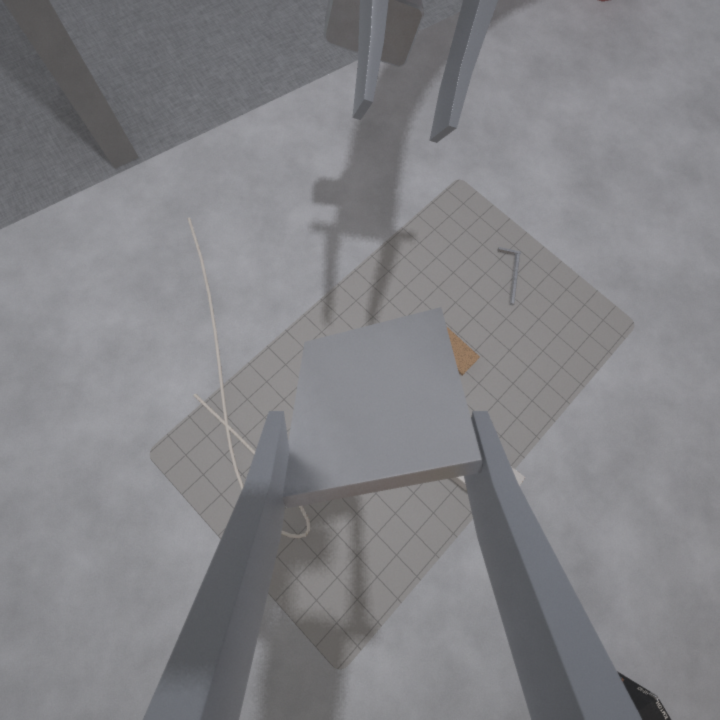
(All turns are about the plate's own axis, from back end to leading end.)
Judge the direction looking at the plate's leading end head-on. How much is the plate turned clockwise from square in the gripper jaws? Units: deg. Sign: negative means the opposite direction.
17
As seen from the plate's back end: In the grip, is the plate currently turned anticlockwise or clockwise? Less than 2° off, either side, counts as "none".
Anticlockwise
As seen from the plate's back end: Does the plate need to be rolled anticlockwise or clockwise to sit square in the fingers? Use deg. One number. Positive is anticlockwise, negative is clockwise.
-17
